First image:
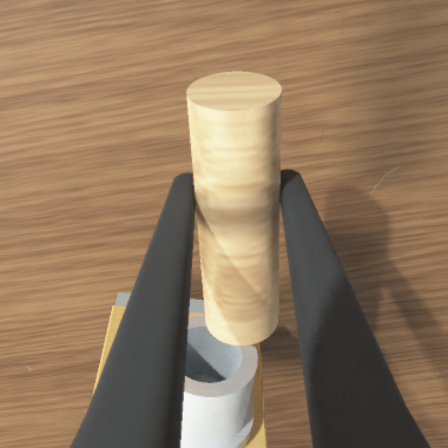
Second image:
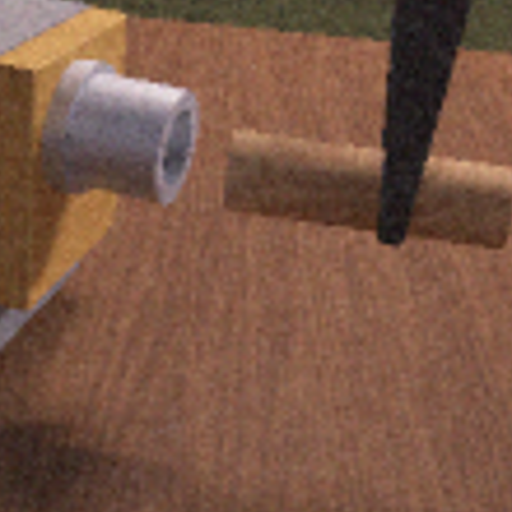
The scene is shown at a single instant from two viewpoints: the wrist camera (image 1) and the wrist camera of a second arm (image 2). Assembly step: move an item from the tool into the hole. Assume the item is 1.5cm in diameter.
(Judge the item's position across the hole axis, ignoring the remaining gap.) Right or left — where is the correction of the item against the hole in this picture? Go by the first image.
Left
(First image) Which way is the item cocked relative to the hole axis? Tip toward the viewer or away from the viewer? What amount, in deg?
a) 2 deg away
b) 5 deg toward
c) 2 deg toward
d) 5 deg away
a
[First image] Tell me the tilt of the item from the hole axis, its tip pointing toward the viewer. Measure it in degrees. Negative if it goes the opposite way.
-2
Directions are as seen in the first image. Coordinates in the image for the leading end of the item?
(241, 317)
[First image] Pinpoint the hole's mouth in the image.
(206, 353)
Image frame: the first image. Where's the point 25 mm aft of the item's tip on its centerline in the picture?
(238, 219)
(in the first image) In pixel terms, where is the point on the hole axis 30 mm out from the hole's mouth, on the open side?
(223, 245)
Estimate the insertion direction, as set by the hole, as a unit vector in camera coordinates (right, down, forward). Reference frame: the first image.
[-0.12, 0.83, 0.54]
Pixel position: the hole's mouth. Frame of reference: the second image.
(178, 148)
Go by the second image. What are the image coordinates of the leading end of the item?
(230, 170)
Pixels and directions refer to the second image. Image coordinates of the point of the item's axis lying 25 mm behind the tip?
(366, 189)
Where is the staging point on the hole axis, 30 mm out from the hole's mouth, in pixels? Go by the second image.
(330, 181)
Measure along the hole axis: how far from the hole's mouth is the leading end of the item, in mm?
12.3 mm
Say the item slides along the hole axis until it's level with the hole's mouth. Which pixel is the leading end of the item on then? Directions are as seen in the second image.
(167, 156)
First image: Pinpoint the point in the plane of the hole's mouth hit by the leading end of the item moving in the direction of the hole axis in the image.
(233, 357)
